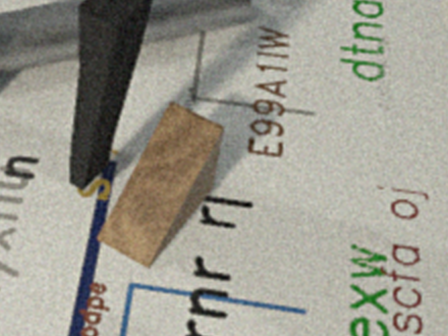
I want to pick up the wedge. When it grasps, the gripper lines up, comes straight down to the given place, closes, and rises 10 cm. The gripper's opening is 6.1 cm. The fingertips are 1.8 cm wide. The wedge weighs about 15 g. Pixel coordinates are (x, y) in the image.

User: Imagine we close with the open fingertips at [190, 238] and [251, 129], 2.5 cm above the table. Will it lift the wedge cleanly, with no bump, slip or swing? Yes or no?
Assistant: No
